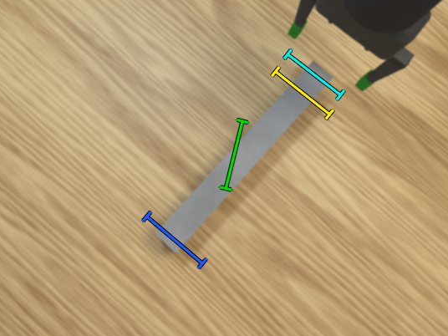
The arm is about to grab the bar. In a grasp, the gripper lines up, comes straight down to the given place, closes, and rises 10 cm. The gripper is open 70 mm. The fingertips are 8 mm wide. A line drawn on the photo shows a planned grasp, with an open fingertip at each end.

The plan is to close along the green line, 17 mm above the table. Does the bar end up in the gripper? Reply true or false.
false
